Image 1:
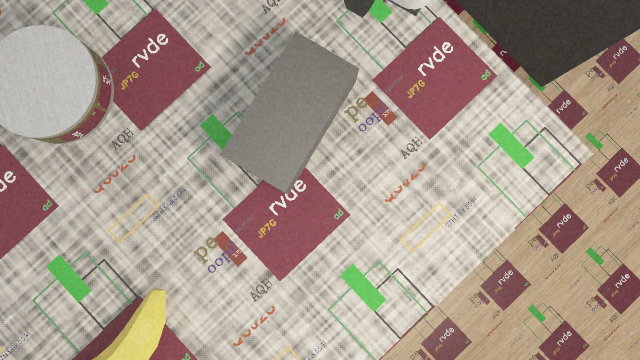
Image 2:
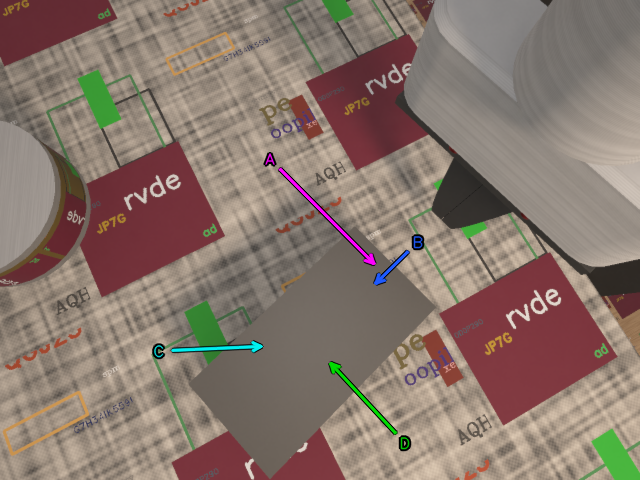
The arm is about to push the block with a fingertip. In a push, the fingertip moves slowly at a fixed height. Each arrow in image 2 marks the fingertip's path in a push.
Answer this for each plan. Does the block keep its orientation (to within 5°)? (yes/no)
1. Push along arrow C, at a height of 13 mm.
no
